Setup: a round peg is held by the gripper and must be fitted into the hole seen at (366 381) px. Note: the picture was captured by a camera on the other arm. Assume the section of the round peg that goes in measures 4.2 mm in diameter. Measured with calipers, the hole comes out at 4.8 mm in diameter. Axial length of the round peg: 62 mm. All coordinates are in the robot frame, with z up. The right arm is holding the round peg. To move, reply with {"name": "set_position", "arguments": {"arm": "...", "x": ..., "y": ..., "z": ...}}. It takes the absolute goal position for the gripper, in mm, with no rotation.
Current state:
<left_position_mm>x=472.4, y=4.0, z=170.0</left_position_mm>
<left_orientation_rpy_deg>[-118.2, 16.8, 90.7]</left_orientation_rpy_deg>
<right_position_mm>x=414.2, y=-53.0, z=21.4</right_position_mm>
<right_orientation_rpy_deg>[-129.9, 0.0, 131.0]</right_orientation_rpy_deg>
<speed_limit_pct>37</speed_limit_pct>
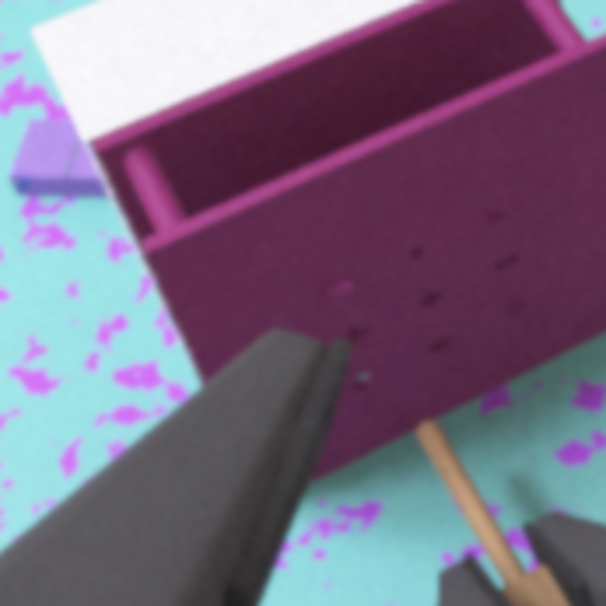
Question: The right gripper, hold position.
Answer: {"name": "set_position", "arguments": {"arm": "right", "x": 414.2, "y": -53.0, "z": 21.4}}
